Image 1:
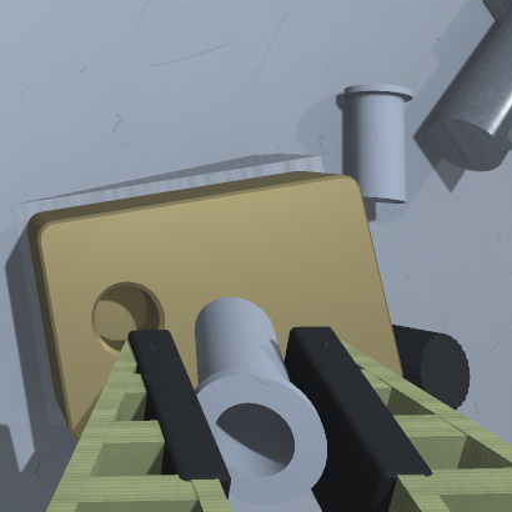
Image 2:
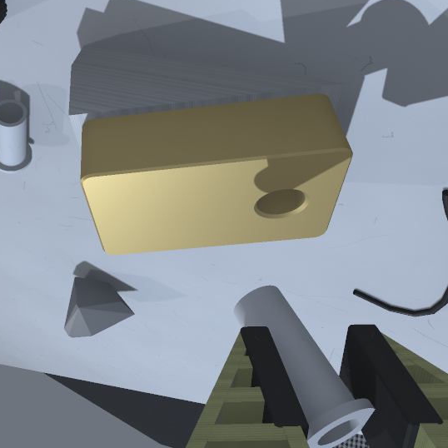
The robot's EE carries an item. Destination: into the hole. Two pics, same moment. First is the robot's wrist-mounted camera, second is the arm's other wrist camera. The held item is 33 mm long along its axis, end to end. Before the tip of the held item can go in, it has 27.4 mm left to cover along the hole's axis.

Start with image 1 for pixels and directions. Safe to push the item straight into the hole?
No. Tilt the item's rear end 17 deg right and 11 deg up in the image, pivoting on its tip. Shift the item 12.3 mm left and 4.0 mm down in the image. Then guide it straight in.

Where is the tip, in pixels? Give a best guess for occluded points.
(234, 334)

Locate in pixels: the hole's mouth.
(128, 319)

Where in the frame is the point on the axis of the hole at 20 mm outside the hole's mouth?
(154, 345)

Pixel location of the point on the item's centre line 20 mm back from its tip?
(244, 391)

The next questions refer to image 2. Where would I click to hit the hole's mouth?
(281, 204)

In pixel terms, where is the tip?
(256, 302)

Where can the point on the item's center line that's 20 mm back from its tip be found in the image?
(302, 374)

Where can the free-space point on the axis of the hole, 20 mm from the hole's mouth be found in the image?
(299, 268)

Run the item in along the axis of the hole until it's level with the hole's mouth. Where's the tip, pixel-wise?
(237, 212)

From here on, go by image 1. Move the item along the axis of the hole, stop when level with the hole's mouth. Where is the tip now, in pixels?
(184, 300)
